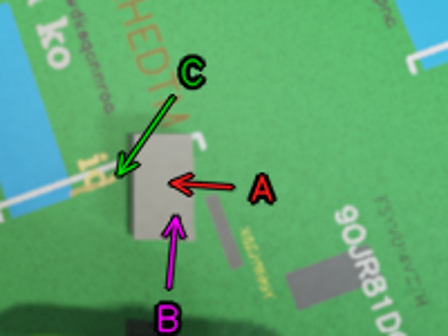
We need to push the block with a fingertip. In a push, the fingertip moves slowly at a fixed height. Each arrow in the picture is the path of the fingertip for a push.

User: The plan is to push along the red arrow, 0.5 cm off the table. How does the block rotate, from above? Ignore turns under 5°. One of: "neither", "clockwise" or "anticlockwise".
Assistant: neither
